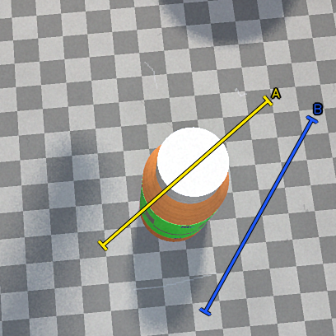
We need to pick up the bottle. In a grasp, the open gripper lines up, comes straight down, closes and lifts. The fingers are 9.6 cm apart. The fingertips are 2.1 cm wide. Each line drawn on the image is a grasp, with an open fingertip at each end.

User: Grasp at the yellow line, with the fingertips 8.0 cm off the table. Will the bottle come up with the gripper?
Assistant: Yes.
